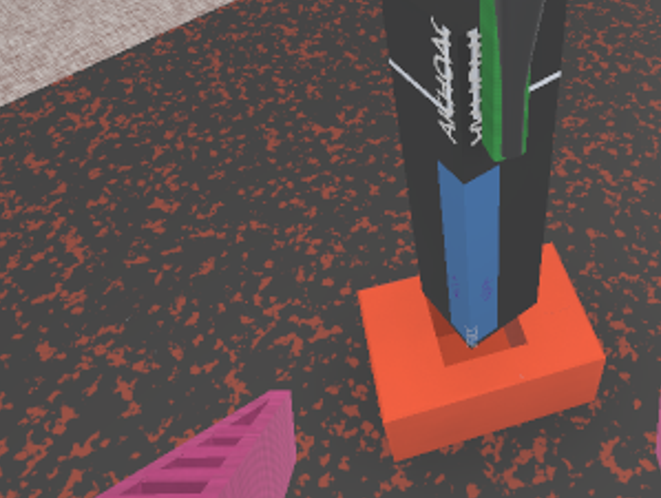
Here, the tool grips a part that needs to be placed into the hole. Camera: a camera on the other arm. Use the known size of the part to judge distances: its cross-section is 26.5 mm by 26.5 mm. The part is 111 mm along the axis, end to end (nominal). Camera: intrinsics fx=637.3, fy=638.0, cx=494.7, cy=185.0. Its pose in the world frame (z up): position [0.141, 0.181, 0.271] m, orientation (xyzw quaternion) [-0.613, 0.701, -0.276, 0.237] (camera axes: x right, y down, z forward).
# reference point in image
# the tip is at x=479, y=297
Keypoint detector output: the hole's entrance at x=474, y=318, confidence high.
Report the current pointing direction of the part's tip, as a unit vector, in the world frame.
[0.00, 0.00, -1.00]

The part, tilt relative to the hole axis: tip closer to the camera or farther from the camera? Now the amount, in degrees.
0°

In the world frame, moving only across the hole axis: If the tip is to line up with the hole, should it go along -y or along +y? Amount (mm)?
+y, 1 mm

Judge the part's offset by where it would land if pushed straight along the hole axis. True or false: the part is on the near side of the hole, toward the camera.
True

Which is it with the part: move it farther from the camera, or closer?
Move it farther from the camera, 7 mm.

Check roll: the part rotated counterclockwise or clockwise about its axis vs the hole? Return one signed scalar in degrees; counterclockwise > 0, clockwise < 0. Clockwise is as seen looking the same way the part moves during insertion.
21

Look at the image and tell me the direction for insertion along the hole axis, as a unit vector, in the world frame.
[0.00, 0.00, -1.00]

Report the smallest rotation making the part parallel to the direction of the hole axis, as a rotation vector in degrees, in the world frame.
[0, 0, 0]

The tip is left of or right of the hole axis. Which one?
right

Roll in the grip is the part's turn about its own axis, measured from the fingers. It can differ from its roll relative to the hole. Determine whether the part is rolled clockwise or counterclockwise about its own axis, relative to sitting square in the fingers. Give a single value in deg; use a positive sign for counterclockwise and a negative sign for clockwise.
16

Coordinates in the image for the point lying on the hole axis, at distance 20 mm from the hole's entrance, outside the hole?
x=473, y=287

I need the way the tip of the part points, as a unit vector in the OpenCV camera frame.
[-0.01, 0.68, 0.73]

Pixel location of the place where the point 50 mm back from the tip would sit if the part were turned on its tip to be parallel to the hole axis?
x=476, y=193

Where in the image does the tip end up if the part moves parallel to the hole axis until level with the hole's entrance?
x=480, y=336

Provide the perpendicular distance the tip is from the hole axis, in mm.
8 mm
